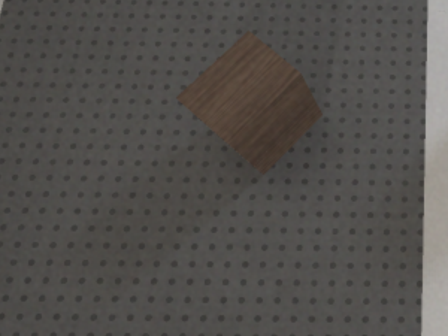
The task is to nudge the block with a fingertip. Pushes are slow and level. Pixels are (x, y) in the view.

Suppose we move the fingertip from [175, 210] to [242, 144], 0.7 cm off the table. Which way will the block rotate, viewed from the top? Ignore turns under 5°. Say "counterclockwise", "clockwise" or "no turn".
no turn
